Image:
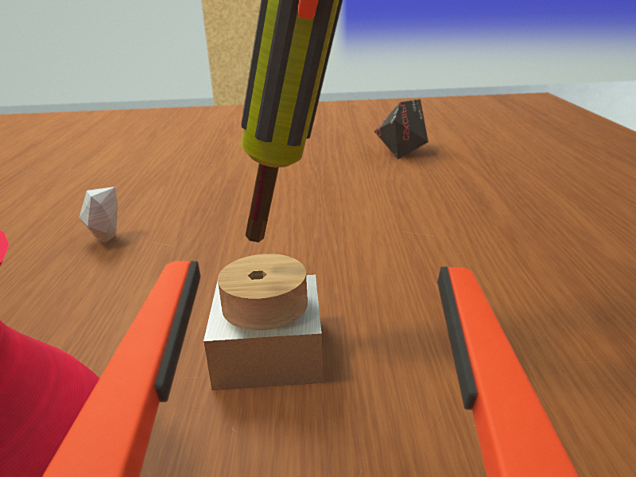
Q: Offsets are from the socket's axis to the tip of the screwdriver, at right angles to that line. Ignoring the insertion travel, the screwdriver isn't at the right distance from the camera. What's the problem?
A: It's too far from the camera.

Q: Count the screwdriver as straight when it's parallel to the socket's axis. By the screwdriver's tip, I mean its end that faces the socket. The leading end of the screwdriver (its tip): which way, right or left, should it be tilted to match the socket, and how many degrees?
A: Right, 14°

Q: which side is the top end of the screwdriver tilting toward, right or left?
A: right

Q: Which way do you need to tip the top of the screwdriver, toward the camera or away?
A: away

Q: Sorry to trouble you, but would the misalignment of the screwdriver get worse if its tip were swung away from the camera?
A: Yes
